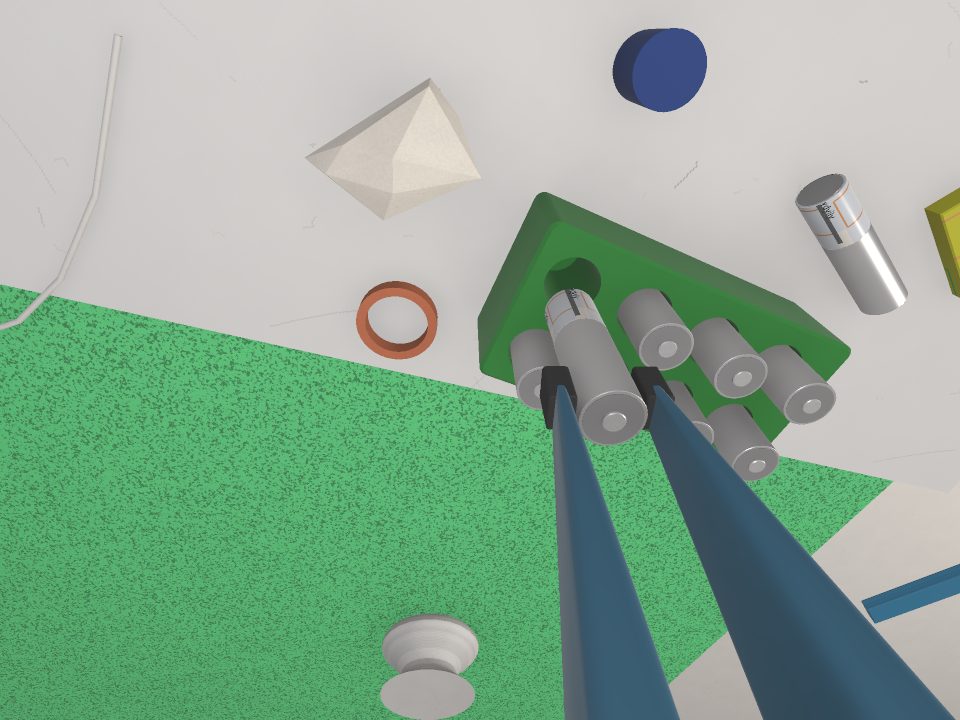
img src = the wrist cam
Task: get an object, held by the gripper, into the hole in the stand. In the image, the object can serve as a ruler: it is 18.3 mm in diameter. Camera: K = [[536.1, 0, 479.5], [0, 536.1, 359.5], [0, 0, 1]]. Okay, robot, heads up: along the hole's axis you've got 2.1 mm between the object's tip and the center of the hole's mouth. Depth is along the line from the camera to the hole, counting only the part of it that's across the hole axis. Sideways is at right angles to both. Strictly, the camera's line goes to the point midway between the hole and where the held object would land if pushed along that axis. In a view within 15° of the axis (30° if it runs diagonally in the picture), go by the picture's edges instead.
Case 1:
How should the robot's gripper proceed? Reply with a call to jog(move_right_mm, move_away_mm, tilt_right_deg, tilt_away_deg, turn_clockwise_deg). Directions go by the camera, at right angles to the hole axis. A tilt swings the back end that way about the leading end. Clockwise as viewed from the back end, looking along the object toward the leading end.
jog(4.6, -8.5, -1, 0, 0)
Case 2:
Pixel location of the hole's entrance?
(572, 284)
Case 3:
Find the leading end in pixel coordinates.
(569, 311)
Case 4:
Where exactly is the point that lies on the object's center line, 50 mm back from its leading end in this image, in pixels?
(600, 387)
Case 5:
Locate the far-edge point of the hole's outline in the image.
(581, 308)
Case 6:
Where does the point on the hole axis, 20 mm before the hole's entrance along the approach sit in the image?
(582, 308)
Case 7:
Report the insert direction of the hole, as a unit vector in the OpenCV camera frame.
[-0.02, -0.52, 0.86]
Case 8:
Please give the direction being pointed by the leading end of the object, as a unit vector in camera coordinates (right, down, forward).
[-0.04, -0.52, 0.86]
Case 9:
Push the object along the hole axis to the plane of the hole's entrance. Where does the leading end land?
(568, 308)
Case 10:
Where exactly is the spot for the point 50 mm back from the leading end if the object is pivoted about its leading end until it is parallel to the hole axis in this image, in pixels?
(598, 388)
